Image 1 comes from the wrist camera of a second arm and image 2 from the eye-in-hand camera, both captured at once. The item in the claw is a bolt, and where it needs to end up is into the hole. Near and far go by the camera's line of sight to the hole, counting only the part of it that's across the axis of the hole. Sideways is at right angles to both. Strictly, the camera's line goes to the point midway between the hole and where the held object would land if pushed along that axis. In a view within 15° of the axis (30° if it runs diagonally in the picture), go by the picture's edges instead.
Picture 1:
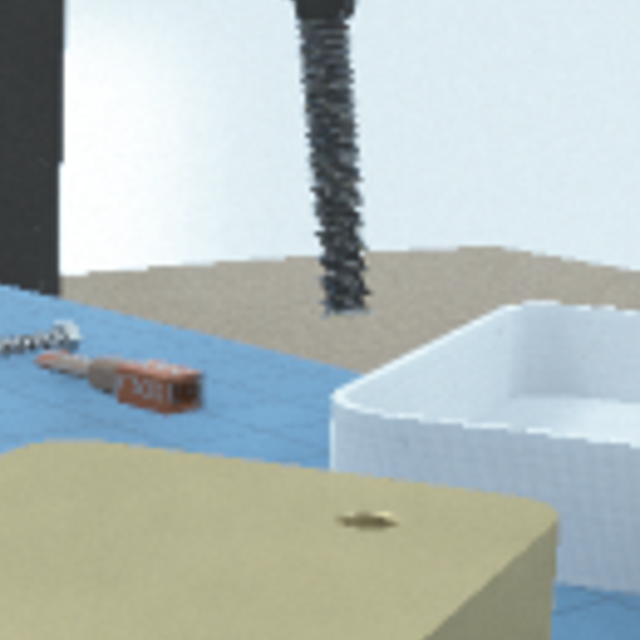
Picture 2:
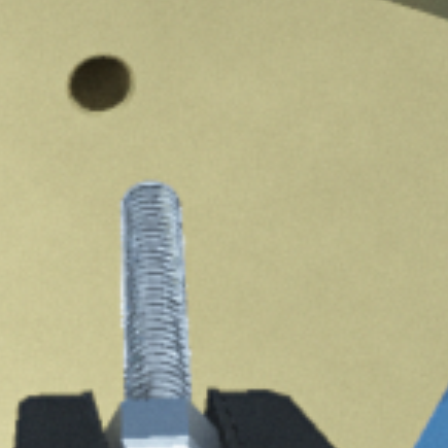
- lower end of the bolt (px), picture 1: [347, 316]
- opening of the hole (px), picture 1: [367, 519]
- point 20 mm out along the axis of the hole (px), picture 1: [374, 342]
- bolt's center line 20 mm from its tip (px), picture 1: [331, 132]
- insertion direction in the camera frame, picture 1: [-0.05, 0.94, 0.34]
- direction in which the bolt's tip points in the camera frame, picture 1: [0.08, 0.98, 0.19]
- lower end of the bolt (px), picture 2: [150, 203]
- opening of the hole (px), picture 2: [101, 85]
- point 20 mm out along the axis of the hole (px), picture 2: [133, 164]
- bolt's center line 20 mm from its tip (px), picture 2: [155, 325]
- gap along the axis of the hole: 2.3 cm
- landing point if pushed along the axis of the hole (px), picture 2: [112, 110]
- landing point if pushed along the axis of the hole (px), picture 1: [339, 521]
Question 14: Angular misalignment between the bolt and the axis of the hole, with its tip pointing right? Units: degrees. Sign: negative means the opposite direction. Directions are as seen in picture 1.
7
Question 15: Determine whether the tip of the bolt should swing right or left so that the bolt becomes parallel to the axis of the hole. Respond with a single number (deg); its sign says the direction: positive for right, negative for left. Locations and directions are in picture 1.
-7
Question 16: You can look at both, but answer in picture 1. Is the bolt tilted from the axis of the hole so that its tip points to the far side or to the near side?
near side
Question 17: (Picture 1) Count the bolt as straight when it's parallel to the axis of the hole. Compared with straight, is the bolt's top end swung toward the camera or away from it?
The top end is swung away from the camera.
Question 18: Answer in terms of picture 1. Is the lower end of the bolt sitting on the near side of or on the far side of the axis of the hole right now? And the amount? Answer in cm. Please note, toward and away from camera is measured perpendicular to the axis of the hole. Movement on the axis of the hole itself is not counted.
0.1 cm to the near side
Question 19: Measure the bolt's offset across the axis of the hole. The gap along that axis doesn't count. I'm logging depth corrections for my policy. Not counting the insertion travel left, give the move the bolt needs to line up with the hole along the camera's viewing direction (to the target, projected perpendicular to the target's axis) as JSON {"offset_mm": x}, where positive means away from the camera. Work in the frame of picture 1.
{"offset_mm": 1}
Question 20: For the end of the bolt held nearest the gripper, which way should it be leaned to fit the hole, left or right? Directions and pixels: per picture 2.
right
